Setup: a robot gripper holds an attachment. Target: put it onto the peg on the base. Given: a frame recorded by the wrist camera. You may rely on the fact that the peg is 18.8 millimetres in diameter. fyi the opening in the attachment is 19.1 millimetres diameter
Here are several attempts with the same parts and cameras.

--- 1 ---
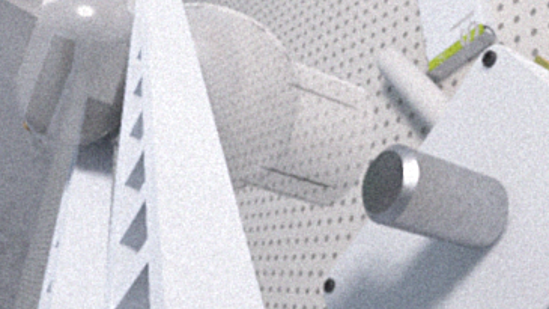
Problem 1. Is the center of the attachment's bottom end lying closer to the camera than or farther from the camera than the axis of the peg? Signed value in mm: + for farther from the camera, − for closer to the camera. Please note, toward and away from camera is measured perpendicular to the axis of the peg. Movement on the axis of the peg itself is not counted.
5.2
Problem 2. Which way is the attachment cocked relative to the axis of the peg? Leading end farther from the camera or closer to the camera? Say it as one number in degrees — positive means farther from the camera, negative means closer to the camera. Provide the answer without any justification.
-3
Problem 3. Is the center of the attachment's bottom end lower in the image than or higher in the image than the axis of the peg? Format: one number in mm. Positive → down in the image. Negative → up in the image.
-4.4
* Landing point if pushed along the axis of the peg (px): x=375, y=159

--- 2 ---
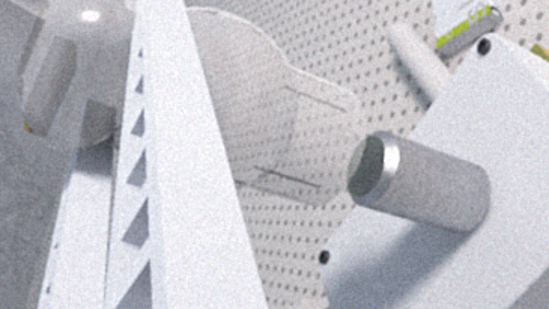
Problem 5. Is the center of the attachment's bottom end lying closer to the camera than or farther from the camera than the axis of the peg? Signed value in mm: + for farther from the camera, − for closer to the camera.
1.9
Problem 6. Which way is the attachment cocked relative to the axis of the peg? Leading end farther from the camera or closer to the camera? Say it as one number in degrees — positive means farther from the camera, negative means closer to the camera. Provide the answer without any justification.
3
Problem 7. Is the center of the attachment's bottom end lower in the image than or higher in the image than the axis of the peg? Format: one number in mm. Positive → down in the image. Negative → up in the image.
-1.4
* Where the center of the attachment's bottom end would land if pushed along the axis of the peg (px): x=362, y=159

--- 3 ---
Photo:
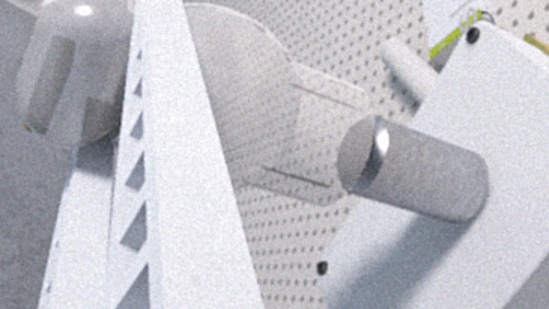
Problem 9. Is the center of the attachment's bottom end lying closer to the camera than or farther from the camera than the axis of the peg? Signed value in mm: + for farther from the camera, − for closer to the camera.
0.0
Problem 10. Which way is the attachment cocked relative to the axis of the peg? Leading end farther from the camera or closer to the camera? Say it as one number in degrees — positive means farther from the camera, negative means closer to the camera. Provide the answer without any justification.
0
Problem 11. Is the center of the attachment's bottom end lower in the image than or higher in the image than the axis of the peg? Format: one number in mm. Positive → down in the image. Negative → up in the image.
0.0
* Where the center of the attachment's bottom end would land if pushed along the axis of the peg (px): x=354, y=151

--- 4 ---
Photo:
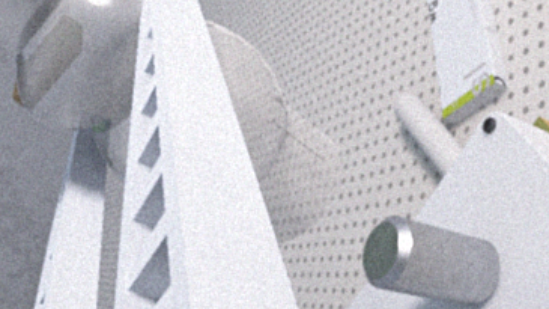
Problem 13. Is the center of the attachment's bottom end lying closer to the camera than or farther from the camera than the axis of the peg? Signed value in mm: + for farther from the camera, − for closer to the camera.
1.9
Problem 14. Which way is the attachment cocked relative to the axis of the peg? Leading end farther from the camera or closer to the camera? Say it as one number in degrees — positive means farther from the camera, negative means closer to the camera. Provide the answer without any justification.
11
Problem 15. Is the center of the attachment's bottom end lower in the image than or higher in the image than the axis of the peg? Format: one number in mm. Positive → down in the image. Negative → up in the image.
-8.8
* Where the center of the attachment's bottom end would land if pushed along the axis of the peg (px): x=385, y=215

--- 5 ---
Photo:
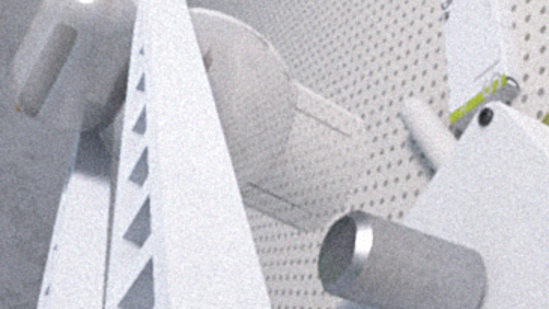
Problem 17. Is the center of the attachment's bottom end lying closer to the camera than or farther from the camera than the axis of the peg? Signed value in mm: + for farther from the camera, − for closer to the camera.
9.7
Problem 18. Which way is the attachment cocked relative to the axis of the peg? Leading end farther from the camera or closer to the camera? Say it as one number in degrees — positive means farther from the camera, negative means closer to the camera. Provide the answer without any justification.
3
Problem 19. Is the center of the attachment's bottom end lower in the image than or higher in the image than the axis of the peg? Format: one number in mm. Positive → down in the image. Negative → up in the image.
-14.7
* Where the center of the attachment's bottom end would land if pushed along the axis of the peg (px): x=340, y=178

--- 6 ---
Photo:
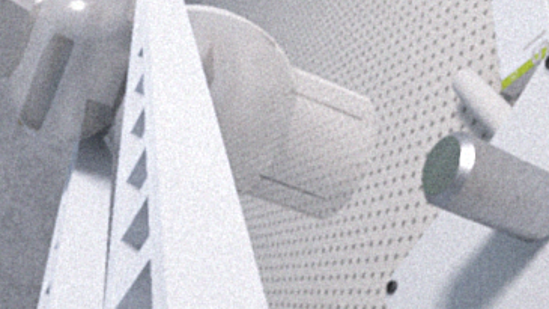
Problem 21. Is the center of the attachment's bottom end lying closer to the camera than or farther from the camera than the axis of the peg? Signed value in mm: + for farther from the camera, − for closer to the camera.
-1.9
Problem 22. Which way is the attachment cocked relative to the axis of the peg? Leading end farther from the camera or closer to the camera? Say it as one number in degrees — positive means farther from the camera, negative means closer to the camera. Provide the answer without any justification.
-1
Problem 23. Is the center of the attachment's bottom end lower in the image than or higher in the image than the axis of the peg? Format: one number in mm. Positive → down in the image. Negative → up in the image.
7.0
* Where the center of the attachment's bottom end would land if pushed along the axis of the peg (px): x=433, y=195

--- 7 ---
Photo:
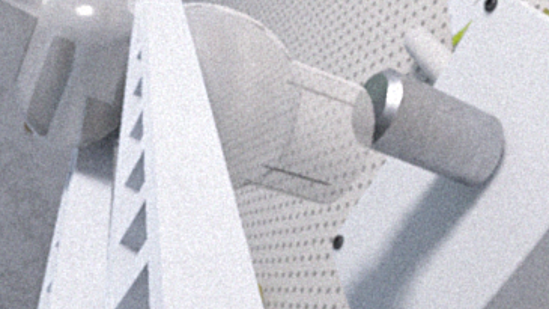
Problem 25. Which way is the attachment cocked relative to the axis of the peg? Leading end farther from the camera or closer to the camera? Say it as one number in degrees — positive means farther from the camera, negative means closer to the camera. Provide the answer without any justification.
4
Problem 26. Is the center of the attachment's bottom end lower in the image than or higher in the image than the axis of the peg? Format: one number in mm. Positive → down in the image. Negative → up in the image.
11.0
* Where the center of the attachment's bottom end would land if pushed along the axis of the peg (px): x=351, y=149

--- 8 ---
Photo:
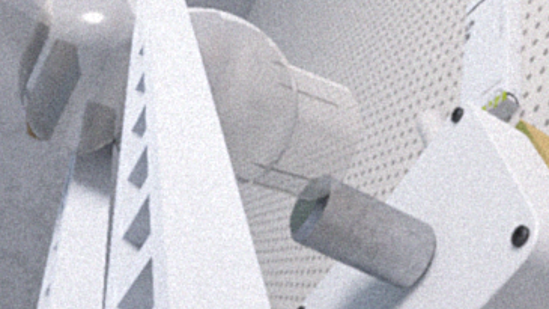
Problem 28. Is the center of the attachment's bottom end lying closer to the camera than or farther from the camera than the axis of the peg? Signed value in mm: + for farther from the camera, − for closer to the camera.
-8.5
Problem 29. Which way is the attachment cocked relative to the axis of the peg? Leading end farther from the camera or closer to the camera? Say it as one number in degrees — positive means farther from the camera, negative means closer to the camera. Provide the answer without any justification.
20
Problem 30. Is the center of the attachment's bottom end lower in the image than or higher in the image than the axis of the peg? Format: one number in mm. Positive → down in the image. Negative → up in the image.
-15.4
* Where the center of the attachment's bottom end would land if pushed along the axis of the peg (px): x=343, y=153
